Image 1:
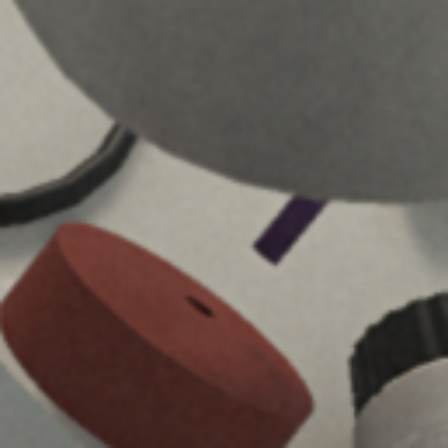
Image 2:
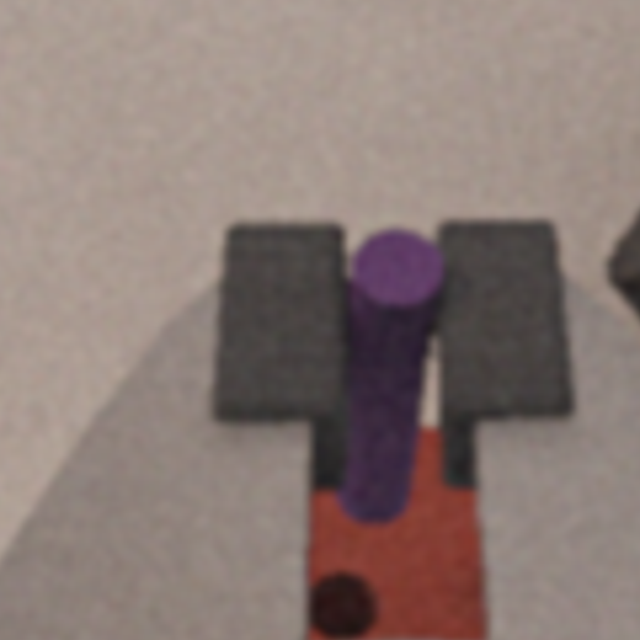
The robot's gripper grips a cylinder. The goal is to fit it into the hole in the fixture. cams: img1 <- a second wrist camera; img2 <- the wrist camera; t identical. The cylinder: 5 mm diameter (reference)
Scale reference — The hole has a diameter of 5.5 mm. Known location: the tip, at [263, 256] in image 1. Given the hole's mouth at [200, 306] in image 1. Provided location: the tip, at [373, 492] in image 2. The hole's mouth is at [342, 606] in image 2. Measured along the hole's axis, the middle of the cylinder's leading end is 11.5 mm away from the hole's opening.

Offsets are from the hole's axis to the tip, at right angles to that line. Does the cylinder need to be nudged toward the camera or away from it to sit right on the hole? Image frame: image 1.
Toward it

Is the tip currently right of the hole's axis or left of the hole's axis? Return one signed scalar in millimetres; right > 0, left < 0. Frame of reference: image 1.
+2.9

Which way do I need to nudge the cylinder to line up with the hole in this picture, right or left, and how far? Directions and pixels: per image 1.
Left, 2.9 mm
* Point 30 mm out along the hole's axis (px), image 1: [322, 149]
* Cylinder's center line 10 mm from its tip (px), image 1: [305, 206]
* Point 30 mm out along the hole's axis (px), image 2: [345, 409]
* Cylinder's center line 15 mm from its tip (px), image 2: [385, 383]
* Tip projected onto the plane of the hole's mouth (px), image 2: [370, 561]
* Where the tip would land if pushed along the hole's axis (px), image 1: [218, 315]
